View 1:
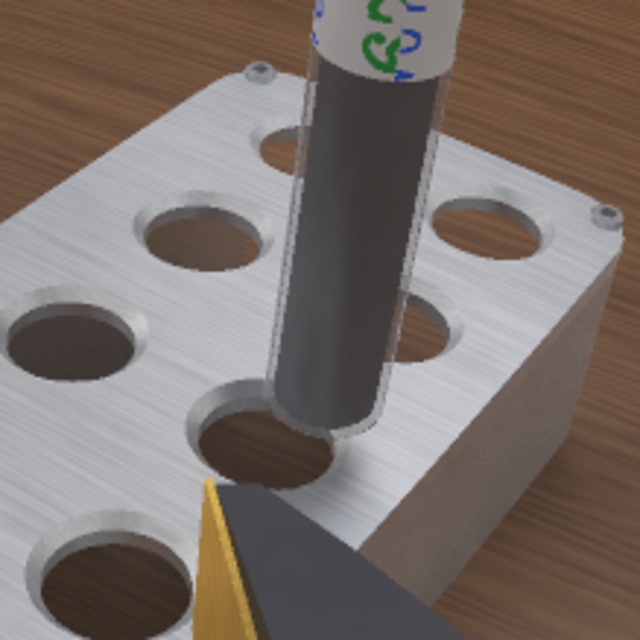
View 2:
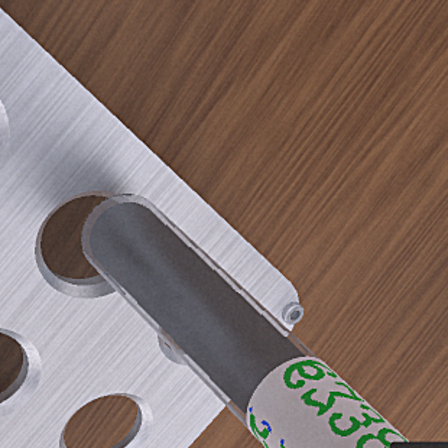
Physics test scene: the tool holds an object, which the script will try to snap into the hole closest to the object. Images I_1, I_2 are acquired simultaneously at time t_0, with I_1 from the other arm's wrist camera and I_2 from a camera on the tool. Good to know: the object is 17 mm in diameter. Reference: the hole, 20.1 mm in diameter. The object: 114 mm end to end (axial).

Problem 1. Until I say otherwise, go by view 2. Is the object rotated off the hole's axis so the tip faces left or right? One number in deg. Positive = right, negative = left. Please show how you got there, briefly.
Tip at [121, 232]
50 mm back along its center line: [266, 376]
If it were straight, that would be at [261, 379]
The difference has a component of 5.8 px right
At about 5.8 px/mm, that's 5.8 / 5.8 = 1.0 mm
Its rear end leans asin(1.0 / 50) = 1° that way, so its tip points left
Final answer: -1
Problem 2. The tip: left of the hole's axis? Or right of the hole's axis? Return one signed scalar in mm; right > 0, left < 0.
5.8
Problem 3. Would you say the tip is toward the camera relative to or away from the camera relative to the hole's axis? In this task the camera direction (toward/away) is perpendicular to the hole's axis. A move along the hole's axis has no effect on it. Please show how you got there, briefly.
View 2: tip at [121, 232], hole at [95, 246]
View 1: tip at [323, 401], hole at [268, 432]
Let g be the gap along the axis, d the offset away from view 2's camera, and s the offset to the right in view 2
s ≈ 5.8 mm
In view 2 it looks 1.0 mm out along the axis: 0.61 g + 0.79 d - 0.02 s = 1.0
In view 1 it looks 5.3 mm out along the axis: 0.75 g - 0.53 d - 0.4 s = 5.3
Solving: g = 7.2 mm, d = -4.2 mm
Final answer: toward
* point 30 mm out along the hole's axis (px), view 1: [290, 262]
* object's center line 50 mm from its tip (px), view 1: [375, 94]
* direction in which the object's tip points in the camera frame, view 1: [-0.01, 0.70, 0.71]
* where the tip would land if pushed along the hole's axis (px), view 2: [103, 214]
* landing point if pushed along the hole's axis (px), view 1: [316, 439]
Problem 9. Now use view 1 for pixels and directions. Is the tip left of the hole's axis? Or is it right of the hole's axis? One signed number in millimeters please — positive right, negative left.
7.1
